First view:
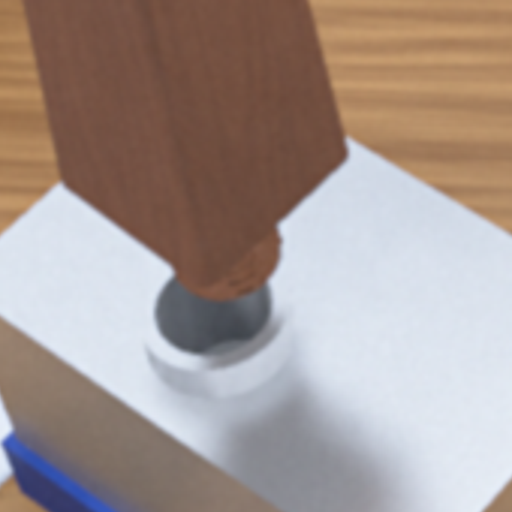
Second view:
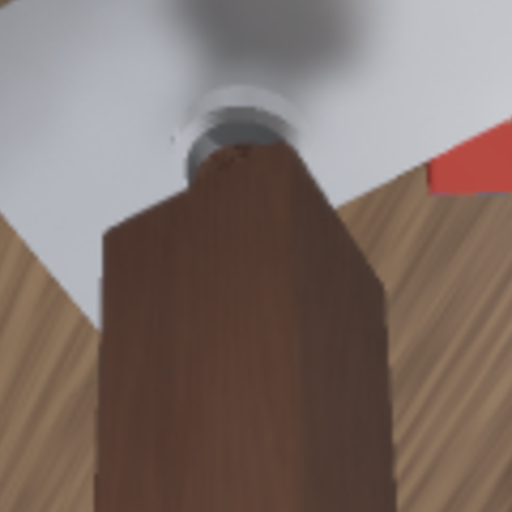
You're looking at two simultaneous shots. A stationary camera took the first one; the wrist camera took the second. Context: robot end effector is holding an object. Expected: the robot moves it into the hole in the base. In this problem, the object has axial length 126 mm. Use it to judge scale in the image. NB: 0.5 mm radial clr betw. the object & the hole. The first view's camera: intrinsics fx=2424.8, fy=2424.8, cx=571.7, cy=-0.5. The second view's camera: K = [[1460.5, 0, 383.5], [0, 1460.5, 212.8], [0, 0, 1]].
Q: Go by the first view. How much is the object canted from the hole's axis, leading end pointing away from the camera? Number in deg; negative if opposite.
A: 3

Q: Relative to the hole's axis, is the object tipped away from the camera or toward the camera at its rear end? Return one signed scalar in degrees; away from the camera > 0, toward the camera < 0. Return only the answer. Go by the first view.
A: -3
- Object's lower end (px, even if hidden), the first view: (227, 255)
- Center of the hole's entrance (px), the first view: (213, 305)
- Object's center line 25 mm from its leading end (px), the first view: (201, 149)
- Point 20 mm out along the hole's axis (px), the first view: (190, 221)
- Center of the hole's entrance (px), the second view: (241, 170)
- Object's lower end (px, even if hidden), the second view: (245, 188)
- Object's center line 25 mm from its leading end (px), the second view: (247, 282)
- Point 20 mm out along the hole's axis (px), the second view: (235, 239)
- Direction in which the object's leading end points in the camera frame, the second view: [-0.09, -0.50, 0.86]
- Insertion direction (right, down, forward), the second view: [-0.04, -0.51, 0.86]
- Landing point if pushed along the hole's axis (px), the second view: (249, 150)
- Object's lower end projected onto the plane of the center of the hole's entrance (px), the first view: (239, 304)
